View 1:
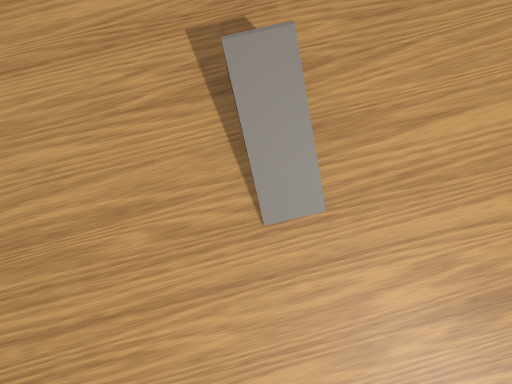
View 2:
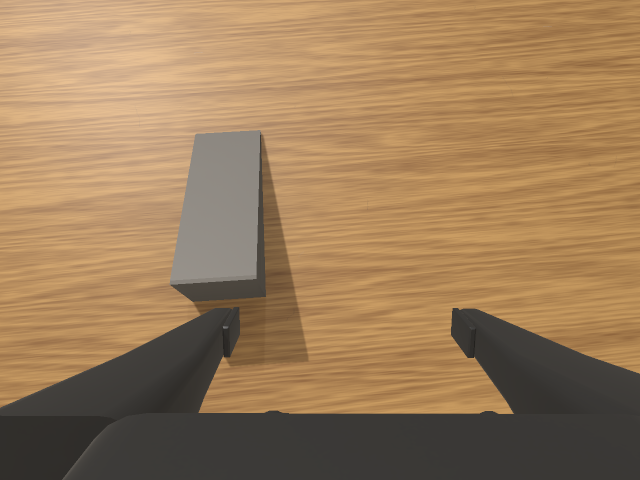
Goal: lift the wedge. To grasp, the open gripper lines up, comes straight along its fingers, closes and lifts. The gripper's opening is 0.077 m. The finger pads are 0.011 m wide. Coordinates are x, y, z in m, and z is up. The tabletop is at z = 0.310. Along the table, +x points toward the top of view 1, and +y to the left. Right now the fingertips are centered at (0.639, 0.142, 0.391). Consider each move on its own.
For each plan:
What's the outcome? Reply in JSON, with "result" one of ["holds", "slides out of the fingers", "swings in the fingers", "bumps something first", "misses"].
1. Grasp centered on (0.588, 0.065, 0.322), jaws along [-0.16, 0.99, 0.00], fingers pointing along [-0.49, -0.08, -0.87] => {"result": "holds"}
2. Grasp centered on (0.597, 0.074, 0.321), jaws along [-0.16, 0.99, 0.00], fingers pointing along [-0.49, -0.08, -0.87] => {"result": "holds"}
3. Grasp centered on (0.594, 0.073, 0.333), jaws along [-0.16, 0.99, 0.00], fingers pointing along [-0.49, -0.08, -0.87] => {"result": "holds"}
